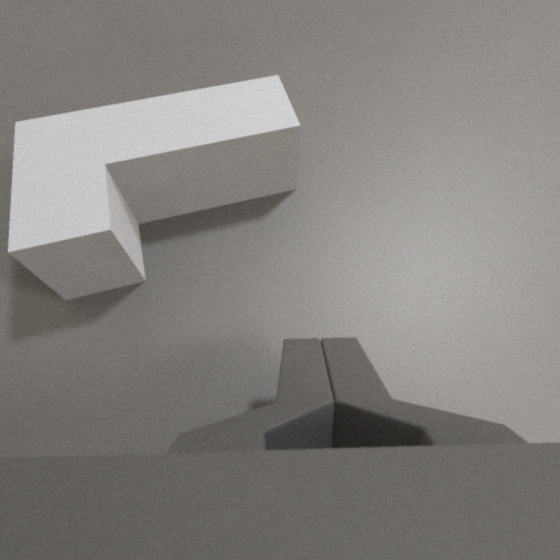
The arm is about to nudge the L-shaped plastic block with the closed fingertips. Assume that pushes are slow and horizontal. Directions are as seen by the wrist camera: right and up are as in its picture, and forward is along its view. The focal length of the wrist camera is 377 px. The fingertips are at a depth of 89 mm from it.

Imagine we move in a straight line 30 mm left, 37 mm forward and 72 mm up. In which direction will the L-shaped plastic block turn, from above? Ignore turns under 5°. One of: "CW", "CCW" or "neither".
CCW

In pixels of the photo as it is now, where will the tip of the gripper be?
(219, 127)

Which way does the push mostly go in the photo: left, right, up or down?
up

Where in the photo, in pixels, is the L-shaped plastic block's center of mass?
(152, 174)

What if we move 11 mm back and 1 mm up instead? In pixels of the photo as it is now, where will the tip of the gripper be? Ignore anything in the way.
(325, 376)

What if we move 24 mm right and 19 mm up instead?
(423, 285)
